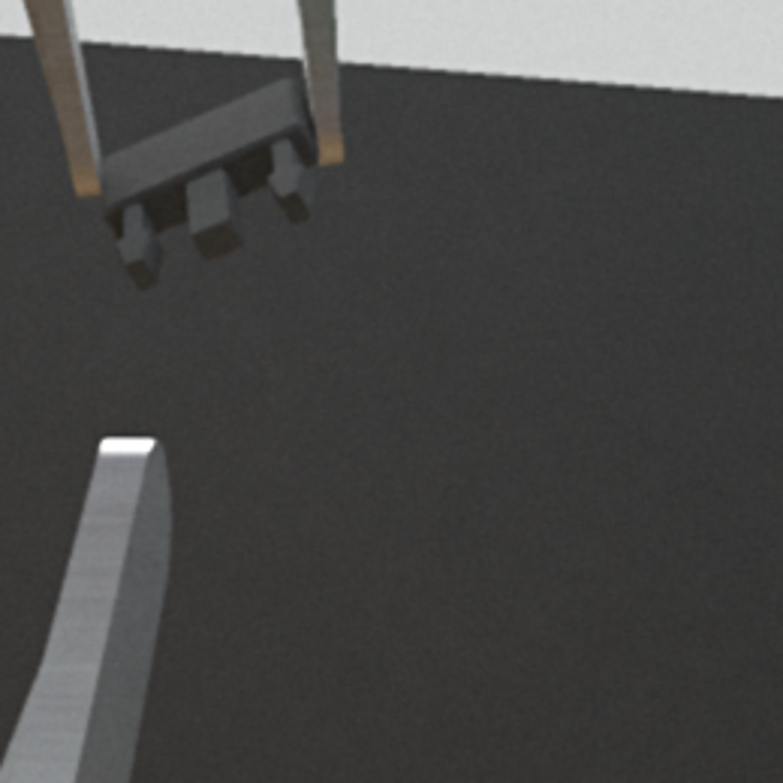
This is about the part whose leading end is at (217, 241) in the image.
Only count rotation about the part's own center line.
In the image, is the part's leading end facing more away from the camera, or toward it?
toward
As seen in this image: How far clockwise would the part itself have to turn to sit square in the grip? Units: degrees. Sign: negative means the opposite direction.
17
